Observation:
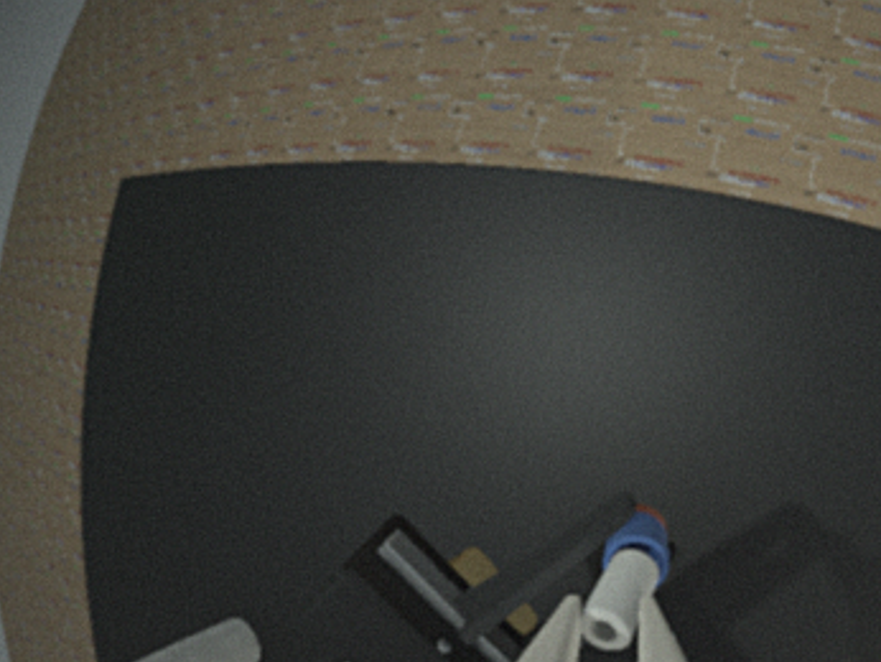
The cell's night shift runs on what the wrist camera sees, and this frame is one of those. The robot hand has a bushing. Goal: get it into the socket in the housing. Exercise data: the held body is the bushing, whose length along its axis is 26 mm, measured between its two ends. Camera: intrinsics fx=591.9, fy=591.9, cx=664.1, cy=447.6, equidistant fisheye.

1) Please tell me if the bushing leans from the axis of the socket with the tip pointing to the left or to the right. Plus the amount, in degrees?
16° right
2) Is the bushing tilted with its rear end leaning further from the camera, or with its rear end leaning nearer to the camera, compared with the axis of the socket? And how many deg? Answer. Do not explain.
11° further
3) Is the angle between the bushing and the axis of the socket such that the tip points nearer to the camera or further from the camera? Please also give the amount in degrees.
11° nearer
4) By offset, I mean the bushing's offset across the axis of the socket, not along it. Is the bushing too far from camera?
No
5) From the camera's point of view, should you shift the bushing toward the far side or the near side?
The far side
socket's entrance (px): (636, 565)
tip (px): (634, 570)
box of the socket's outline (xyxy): [611, 543, 660, 586]
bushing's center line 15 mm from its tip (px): (617, 603)
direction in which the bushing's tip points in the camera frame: [0.27, -0.44, 0.86]
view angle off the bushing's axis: 43°
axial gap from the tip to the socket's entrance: 18.9 mm
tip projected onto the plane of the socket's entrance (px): (636, 541)
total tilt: 20°
